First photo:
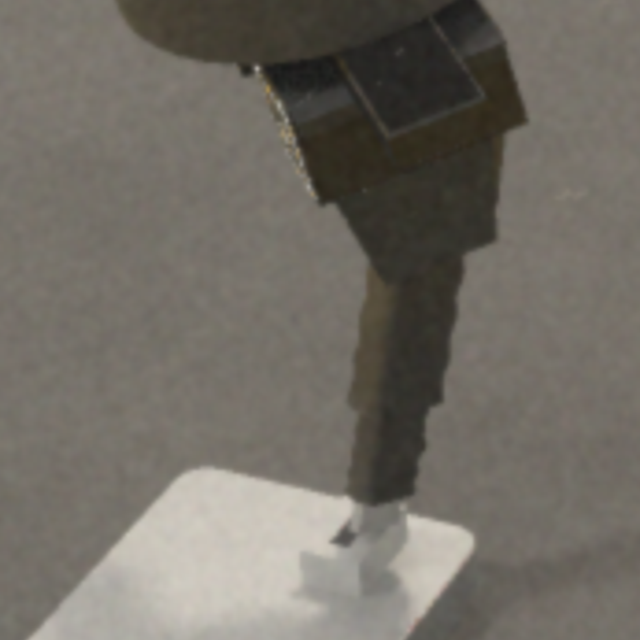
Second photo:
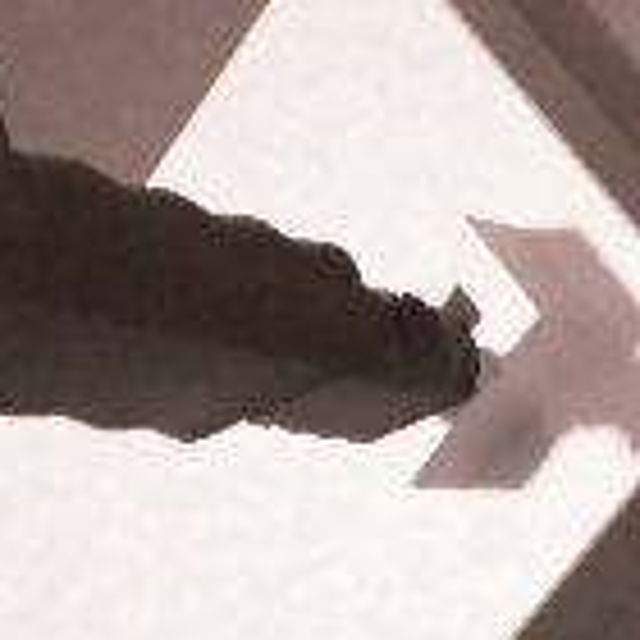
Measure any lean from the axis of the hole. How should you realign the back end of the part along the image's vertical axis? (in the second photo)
Tilt it down
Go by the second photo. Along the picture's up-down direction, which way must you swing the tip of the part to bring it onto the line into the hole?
Upward
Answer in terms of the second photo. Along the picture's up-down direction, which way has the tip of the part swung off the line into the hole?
Downward
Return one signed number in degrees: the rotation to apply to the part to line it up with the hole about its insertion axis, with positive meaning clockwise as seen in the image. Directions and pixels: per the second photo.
-22.8
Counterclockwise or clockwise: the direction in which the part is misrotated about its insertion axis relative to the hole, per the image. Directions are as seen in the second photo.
clockwise
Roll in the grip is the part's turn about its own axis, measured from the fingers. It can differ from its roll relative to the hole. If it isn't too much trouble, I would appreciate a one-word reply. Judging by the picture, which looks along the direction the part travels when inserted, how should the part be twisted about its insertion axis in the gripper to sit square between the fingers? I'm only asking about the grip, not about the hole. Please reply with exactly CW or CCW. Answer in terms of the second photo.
CW
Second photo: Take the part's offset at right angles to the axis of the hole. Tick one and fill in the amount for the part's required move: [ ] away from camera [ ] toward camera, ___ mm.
Away from camera, 3.0 mm
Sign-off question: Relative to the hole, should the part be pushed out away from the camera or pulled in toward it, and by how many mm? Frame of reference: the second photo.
Out away from the camera, 3.0 mm
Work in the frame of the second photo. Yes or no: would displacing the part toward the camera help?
No
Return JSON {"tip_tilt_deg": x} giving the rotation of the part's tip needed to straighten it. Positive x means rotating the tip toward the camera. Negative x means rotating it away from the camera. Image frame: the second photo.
{"tip_tilt_deg": 12.9}
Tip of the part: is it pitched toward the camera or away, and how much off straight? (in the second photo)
Away, 12.9°
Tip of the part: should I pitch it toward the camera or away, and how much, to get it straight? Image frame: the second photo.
Toward, 12.9°
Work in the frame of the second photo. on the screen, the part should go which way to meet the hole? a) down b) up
b
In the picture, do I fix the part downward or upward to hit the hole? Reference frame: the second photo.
Fix it upward in the picture.
